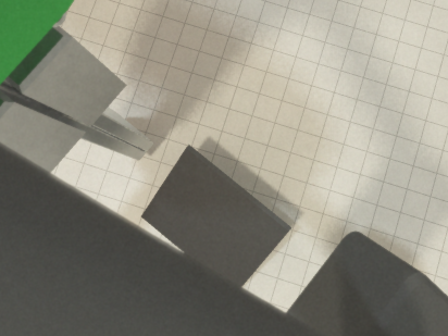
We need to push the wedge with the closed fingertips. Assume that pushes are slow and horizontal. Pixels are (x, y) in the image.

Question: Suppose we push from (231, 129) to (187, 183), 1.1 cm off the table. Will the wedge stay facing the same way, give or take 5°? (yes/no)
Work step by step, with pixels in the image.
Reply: In the image, it goes mostly down.
The center of mass is at (220, 212).
The push's line passes left of the center of mass.
Pushing down, left of the center of mass, turns it counterclockwise.
Answer: no
